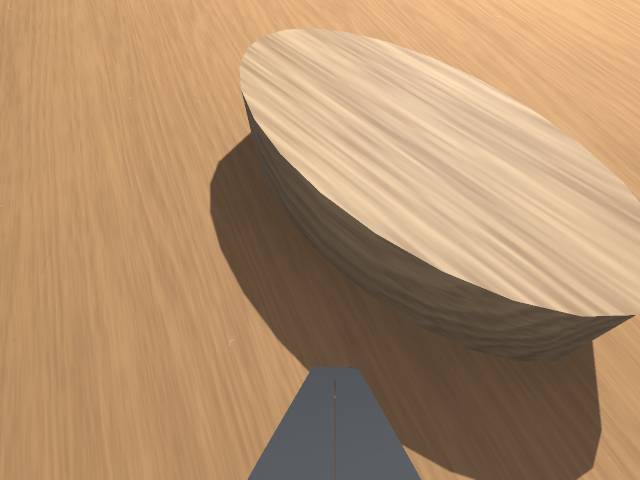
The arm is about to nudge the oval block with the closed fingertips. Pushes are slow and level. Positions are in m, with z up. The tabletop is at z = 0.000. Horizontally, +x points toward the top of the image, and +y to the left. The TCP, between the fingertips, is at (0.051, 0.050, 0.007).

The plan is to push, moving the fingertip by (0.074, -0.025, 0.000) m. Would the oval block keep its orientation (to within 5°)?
Yes.
